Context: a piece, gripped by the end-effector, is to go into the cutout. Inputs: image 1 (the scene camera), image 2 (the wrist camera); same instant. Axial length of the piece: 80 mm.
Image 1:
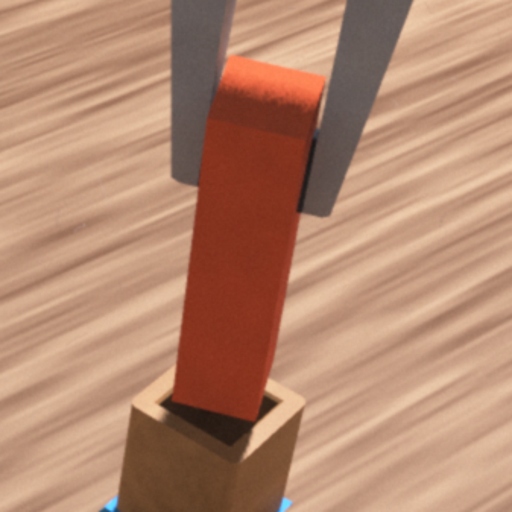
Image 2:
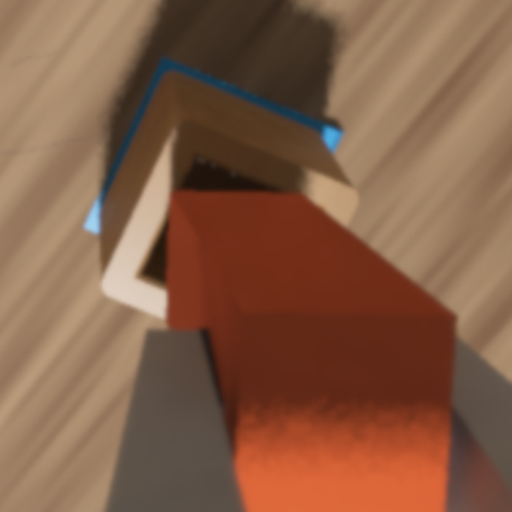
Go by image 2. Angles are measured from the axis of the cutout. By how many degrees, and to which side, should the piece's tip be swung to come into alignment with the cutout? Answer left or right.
4 degrees, right
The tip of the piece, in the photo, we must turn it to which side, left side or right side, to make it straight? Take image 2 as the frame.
right
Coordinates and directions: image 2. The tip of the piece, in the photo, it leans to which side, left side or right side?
left
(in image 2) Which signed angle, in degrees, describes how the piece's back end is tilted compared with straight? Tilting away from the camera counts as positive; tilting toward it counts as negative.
-9°
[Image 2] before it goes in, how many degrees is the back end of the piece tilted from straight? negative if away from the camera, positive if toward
+9°
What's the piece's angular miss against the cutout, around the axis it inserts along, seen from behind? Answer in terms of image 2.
22 degrees counterclockwise
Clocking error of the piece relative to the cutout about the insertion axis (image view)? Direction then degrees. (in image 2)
CCW 22 deg
